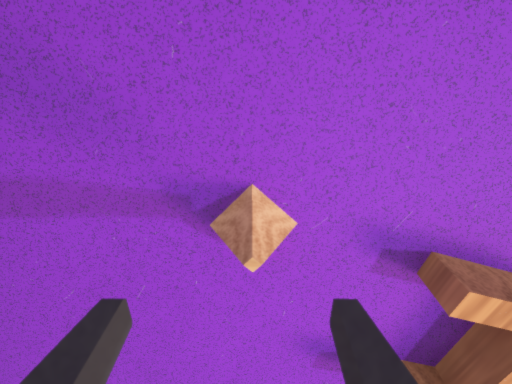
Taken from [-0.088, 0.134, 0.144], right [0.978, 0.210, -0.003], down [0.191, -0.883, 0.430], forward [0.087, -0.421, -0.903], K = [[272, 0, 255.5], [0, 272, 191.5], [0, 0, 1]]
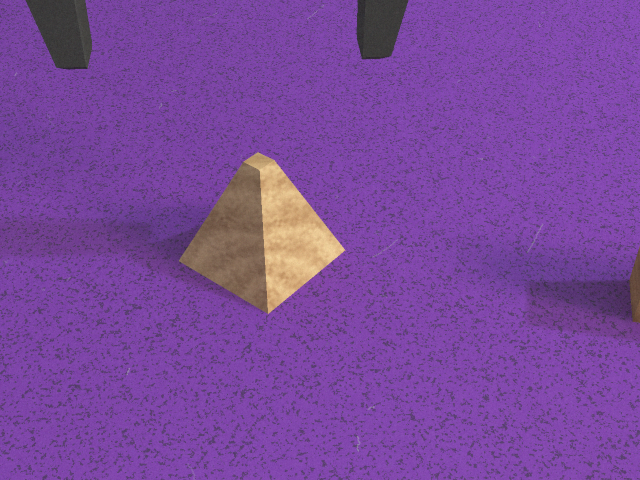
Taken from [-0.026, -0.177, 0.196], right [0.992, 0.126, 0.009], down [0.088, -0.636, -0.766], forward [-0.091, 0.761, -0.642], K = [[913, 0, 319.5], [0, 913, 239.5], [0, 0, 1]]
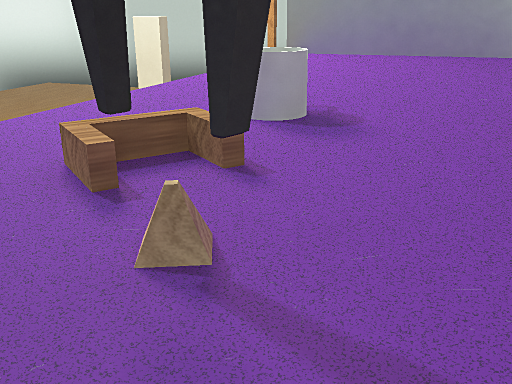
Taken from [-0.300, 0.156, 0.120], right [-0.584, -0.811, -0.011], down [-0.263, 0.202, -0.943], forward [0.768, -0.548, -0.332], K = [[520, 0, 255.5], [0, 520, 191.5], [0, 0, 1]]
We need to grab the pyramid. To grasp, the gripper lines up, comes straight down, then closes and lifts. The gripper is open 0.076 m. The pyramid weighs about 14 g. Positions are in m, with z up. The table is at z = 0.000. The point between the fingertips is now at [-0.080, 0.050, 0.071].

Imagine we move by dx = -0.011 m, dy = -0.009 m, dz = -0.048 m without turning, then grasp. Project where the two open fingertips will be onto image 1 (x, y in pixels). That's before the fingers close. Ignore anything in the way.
[146, 245] and [285, 245]

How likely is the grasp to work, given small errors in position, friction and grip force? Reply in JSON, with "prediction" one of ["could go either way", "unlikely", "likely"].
{"prediction": "could go either way"}
